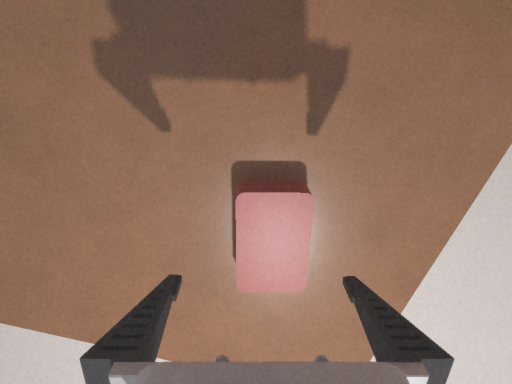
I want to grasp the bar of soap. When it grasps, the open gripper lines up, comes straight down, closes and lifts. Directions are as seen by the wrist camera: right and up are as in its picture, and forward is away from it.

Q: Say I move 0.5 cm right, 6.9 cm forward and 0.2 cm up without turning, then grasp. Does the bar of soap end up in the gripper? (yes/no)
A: no
